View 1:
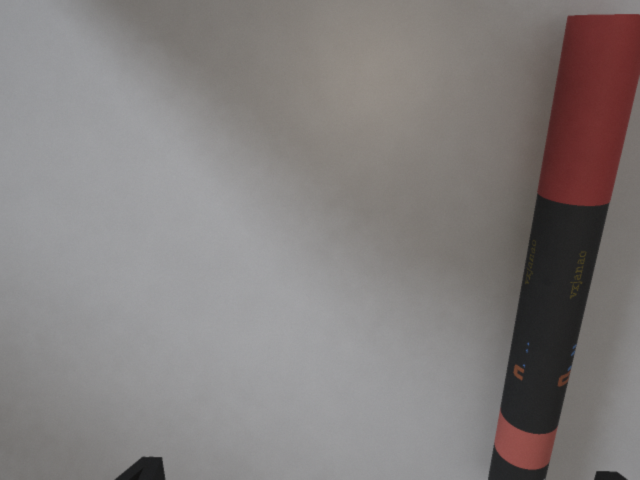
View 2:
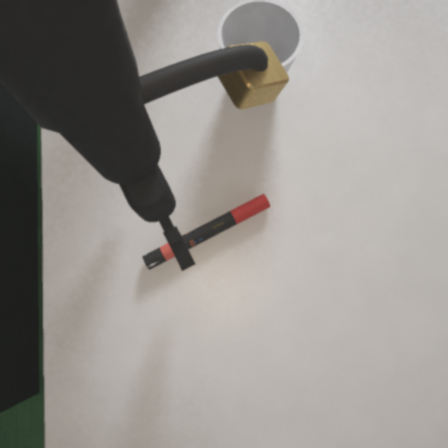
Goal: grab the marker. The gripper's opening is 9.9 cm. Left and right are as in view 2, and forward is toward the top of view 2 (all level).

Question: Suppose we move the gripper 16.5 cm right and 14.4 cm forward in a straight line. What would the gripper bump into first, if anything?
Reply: The cup
